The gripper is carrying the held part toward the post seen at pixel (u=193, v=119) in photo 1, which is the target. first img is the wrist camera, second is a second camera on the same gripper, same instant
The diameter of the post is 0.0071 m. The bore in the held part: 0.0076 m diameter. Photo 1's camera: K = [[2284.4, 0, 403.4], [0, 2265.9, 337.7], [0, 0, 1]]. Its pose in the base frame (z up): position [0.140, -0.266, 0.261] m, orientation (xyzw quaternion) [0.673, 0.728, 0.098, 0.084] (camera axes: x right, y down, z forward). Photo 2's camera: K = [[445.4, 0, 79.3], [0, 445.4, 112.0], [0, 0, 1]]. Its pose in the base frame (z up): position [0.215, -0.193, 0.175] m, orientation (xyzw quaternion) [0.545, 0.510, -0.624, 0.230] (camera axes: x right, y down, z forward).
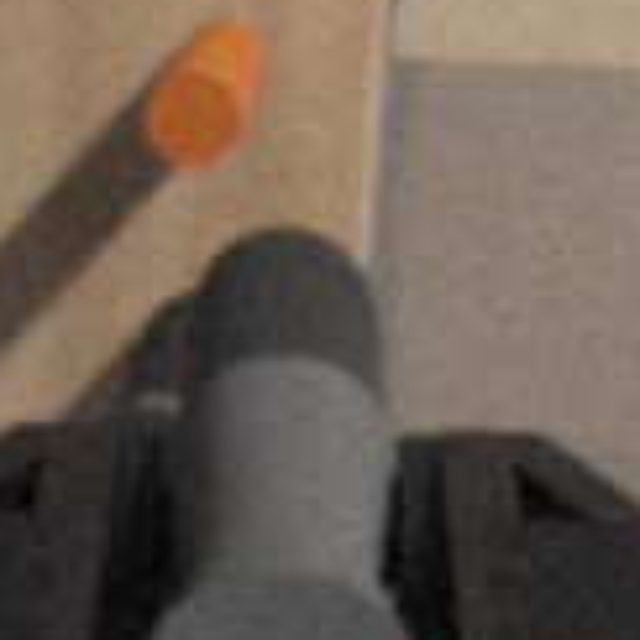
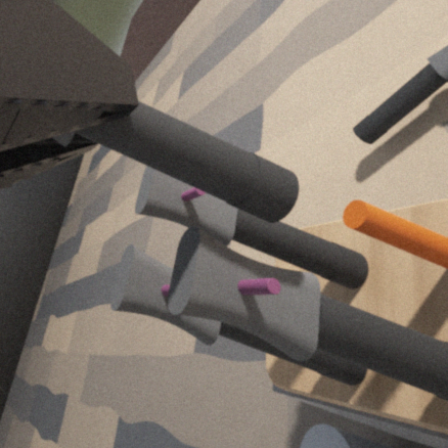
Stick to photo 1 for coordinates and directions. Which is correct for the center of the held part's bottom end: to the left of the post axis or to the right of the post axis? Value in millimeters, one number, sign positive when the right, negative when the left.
7.6
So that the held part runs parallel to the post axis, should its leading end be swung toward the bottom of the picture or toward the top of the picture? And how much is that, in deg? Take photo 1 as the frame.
Up, 1 degree
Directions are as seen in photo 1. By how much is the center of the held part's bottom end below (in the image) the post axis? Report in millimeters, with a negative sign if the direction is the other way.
8.2
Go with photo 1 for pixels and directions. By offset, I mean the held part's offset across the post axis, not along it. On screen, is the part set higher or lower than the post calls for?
lower
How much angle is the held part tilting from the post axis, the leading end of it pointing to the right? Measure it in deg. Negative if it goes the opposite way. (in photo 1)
-2
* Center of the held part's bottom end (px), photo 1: (284, 314)
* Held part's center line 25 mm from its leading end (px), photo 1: (281, 422)
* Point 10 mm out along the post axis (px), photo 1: (182, 143)
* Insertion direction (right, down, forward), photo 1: [-0.01, -0.26, 0.97]
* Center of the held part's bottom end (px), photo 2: (279, 196)
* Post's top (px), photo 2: (354, 213)
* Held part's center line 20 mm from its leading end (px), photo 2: (195, 157)
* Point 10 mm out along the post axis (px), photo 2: (318, 198)
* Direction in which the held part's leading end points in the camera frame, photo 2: [0.90, 0.41, 0.14]
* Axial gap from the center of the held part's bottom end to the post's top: 26.1 mm
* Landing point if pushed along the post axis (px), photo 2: (385, 241)
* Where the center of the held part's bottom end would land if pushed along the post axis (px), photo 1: (298, 228)
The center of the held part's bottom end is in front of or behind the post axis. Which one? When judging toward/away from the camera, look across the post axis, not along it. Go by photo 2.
In front
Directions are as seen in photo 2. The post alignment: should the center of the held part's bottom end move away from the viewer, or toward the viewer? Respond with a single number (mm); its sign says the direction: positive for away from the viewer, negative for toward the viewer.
10.8
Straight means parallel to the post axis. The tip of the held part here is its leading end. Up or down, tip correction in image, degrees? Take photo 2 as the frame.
Up 2°
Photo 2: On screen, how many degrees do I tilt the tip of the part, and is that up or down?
2°, up
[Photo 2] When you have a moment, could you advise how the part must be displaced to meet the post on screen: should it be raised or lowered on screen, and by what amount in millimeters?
Raised, 2.9 mm
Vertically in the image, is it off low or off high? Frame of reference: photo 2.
Low
